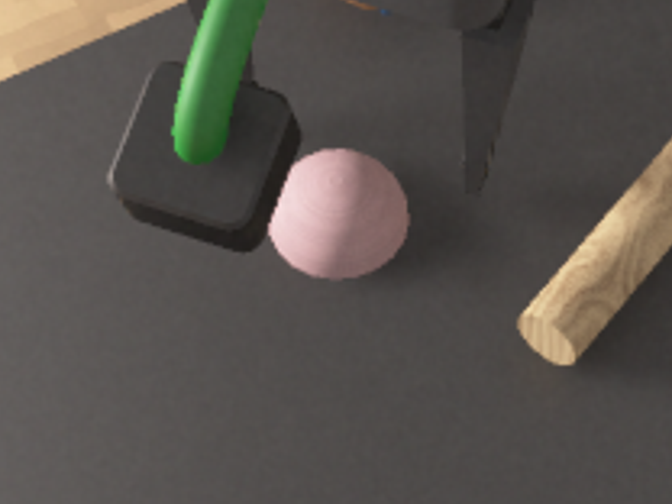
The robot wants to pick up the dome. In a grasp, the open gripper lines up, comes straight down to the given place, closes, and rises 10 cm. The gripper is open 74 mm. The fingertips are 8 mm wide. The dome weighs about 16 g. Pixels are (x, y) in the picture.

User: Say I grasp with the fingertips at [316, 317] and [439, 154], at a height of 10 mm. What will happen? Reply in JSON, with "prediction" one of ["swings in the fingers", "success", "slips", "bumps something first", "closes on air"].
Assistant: {"prediction": "slips"}
